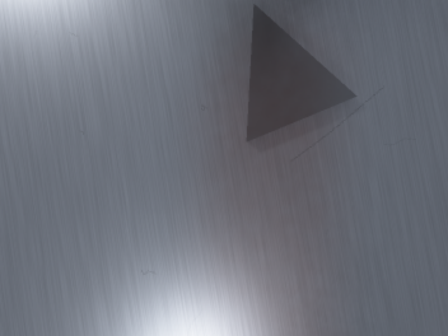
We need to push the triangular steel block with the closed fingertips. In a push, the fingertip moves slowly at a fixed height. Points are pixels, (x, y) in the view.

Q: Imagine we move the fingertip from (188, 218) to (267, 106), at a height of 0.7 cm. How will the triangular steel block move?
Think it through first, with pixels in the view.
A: In the view, it goes mostly up.
The center of mass is at (285, 81).
The push's line passes through the center of mass.
Pushing up, through the center of mass, slides it with almost no turn.
Answer: It slides along with almost no turn.
